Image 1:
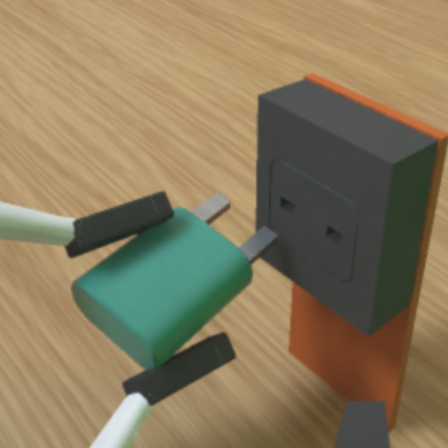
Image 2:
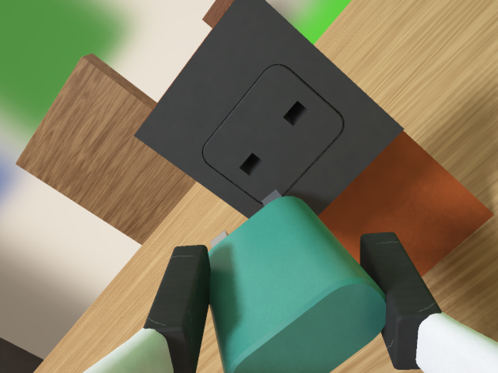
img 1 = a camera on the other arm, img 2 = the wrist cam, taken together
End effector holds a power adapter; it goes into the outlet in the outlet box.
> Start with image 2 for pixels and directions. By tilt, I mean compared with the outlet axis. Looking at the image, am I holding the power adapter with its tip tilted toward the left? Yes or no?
Yes
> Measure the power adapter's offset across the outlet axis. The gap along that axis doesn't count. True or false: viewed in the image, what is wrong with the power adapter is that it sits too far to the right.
False
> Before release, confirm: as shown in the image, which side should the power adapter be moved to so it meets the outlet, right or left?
Right
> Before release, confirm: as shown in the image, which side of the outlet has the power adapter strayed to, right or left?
Left
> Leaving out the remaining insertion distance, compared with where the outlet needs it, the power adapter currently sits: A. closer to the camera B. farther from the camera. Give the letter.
B
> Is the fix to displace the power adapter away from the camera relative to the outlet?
No
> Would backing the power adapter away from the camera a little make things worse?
Yes
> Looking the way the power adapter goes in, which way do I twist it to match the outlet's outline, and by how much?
Counterclockwise, 14°
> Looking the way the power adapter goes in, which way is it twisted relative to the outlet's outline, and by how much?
Clockwise, 14°
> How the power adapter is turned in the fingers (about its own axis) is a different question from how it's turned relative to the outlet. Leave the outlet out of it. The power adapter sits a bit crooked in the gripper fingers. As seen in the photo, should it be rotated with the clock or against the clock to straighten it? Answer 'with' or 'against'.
with
